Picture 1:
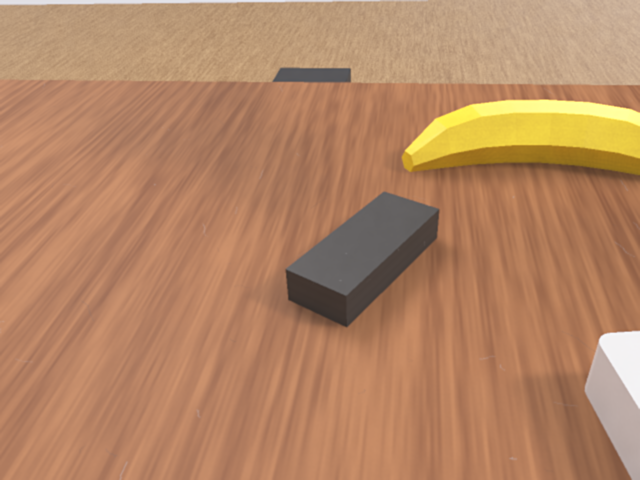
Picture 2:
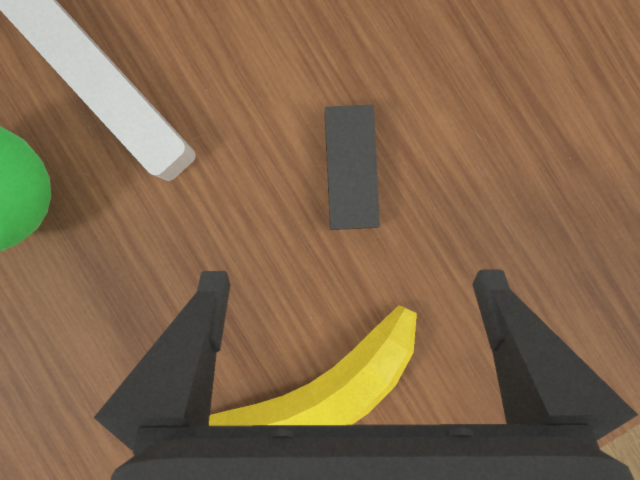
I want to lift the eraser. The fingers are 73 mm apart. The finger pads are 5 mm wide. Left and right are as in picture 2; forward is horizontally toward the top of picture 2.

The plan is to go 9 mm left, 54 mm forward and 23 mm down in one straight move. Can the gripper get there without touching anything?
Yes
